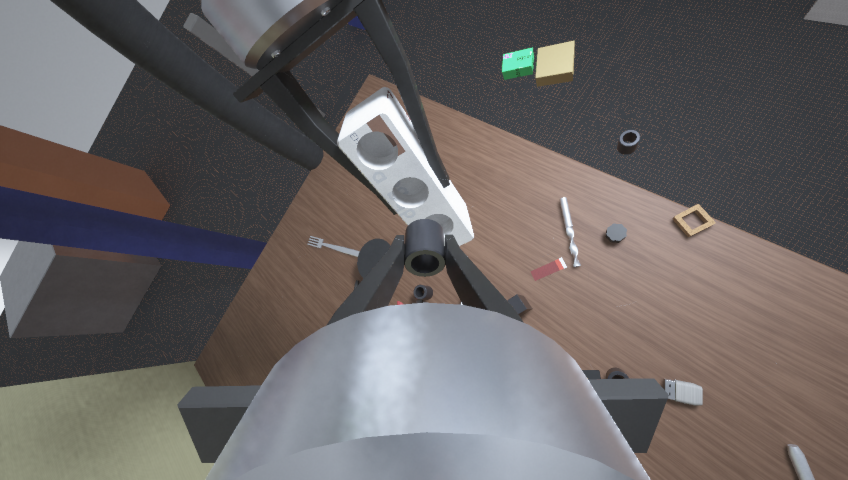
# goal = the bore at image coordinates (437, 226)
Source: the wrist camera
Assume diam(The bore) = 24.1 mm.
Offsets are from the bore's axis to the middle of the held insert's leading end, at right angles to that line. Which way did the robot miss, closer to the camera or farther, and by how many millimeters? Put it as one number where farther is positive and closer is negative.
-21.8 mm
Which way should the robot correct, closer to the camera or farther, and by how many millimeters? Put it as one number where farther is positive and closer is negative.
+21.8 mm
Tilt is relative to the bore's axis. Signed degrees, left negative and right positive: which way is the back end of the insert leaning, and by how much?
-2.6°
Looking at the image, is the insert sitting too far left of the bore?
Yes
